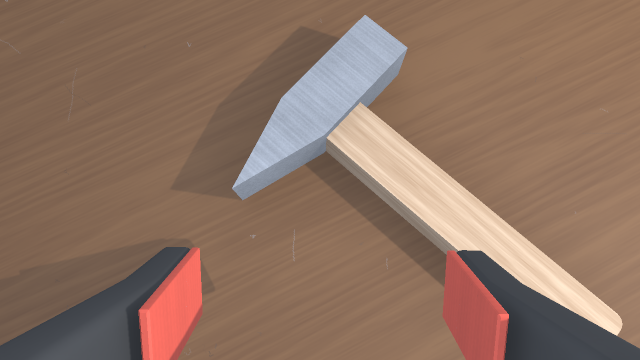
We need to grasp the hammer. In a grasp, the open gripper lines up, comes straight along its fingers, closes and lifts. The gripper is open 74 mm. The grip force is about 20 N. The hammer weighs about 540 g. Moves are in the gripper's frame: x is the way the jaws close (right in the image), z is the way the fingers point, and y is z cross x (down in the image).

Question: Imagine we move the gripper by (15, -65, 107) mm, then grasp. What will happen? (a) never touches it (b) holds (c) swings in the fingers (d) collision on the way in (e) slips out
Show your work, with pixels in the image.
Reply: Open fingertips: (281, 77) and (423, 78)
Their height above the table: 11 mm
Way in: clear.
The fingers overlap it by 23 mm from their tips.
Width at the pads: 58 mm
Once gripped, the pads press on it head-on.
Weight: about 540 g
Center of mass: (338, 112)
The pads can hold that.
Answer: b

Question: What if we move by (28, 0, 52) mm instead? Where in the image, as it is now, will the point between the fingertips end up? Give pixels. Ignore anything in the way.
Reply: (388, 230)

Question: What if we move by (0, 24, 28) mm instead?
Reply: (322, 310)

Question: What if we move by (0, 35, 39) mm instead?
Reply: (321, 321)
